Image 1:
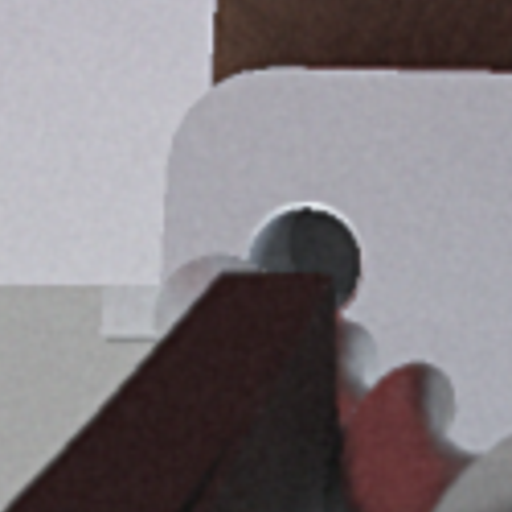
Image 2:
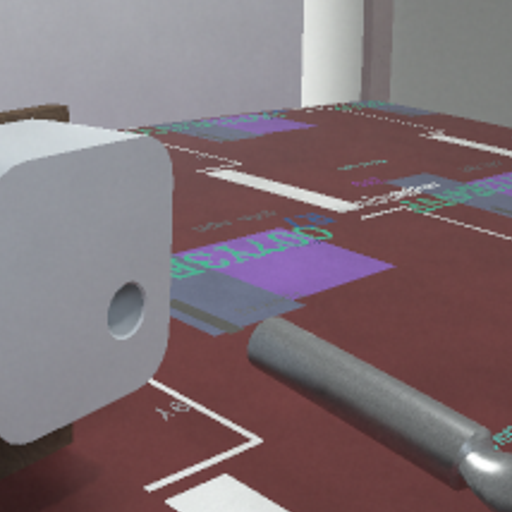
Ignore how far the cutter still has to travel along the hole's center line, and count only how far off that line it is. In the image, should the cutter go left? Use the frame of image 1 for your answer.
No
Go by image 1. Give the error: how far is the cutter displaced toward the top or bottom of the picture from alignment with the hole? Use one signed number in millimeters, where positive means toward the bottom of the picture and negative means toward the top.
+1.6 mm
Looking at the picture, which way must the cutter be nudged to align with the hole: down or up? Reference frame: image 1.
Up
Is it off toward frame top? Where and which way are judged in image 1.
No
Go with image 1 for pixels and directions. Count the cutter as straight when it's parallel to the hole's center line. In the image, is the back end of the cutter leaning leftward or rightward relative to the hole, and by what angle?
Rightward, 16.0°
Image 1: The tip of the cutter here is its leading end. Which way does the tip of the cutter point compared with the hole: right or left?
Left
